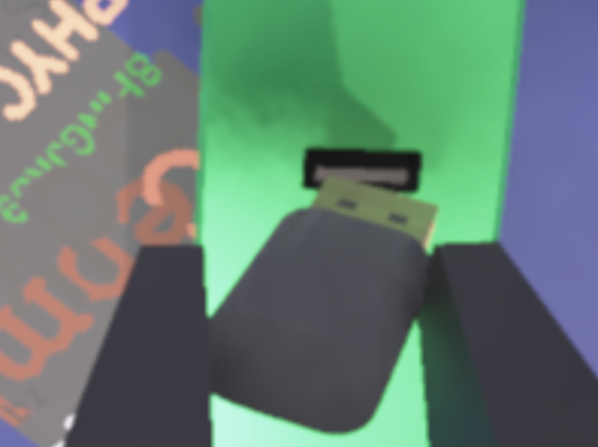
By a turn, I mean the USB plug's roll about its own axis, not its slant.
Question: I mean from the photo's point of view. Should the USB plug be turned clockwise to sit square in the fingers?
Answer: No

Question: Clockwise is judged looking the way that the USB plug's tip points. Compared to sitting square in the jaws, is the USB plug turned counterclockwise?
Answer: No

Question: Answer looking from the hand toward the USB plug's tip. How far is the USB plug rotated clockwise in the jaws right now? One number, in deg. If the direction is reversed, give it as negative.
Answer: 8

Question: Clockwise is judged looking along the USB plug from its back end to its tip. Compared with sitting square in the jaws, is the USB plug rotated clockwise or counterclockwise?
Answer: Clockwise
